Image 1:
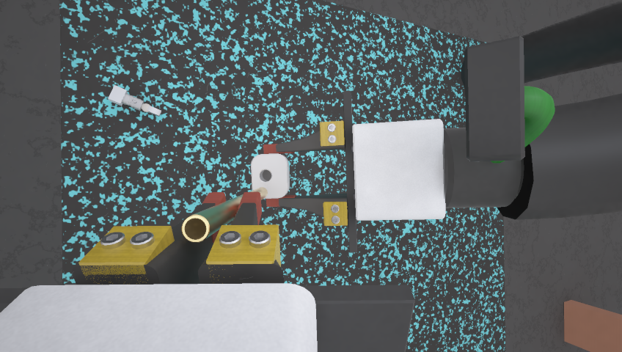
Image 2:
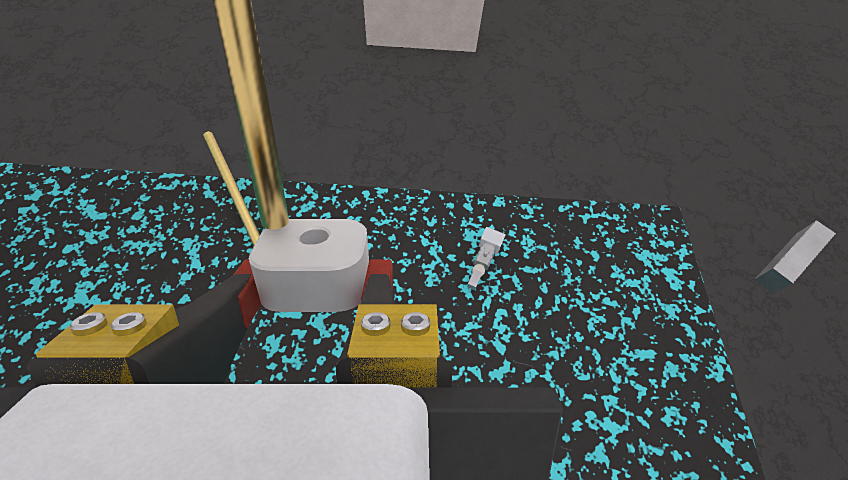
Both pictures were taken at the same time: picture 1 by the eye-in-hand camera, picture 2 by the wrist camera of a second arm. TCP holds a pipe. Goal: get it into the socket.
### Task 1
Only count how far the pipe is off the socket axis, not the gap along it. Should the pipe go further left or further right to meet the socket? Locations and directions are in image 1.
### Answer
right
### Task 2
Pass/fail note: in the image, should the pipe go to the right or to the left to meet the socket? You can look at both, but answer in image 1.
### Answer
To the right
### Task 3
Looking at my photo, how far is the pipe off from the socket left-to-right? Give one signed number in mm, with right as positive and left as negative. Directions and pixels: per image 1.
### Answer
-2.2 mm
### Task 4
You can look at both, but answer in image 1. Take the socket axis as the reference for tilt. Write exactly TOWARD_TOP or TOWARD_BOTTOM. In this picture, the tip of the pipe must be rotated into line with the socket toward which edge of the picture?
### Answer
TOWARD_TOP
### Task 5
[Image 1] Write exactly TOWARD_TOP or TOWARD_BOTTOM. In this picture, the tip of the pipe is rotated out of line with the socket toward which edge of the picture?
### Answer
TOWARD_BOTTOM
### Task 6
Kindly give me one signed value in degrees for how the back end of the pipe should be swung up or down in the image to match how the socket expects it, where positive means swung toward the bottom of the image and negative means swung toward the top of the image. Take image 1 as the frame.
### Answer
+2°
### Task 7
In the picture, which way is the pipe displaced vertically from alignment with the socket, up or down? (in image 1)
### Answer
Down
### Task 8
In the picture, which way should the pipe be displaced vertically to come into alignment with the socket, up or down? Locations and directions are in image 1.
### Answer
Up
